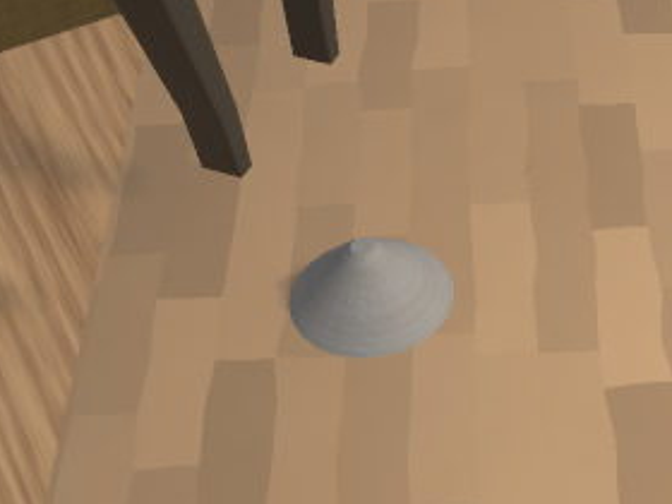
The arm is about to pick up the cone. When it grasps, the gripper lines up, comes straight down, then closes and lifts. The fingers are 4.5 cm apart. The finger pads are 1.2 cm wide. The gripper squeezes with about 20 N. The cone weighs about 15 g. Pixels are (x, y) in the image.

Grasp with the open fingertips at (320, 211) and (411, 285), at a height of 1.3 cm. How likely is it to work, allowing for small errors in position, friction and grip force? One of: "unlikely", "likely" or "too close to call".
unlikely
